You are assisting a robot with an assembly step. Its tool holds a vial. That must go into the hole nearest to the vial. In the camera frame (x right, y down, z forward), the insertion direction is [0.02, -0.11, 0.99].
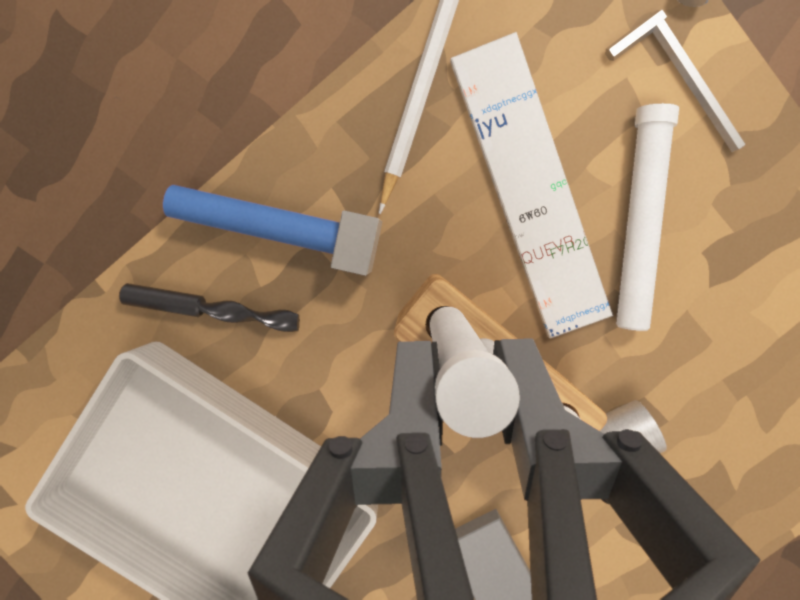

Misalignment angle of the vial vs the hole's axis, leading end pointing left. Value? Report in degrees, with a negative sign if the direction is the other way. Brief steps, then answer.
Leading end at (447, 324)
50 mm back along its center line: (458, 349)
If it were straight, that would be at (458, 349)
The difference has a component of 0.0 px right
At about 3.25 px/mm, that's 0.0 / 3.25 = 0.0 mm
Its back end leans asin(0.0 / 50) = 0° that way
Answer: 0
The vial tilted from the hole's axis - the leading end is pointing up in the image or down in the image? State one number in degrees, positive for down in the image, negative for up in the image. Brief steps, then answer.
Leading end at (447, 324)
50 mm back along its center line: (458, 349)
If it were straight, that would be at (458, 349)
The difference has a component of 0.0 px up in the image
At about 3.19 px/mm, that's 0.0 / 3.19 = 0.0 mm
Its back end leans asin(0.0 / 50) = 0° that way
Answer: 0
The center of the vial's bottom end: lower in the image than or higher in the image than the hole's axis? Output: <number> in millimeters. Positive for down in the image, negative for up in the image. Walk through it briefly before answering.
Leading end at (447, 324), hole at (443, 324)
Gap along the axis ≈ 0.2 mm
Pushed straight in, it lands at (447, 324)
Its miss has a component of 0.2 px up in the image
Scale that way ≈ 2.44 px/mm
Offset = 0.2 / 2.44 = 0.1 mm
Answer: -0.1
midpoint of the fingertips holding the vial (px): (464, 358)
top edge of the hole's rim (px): (444, 305)
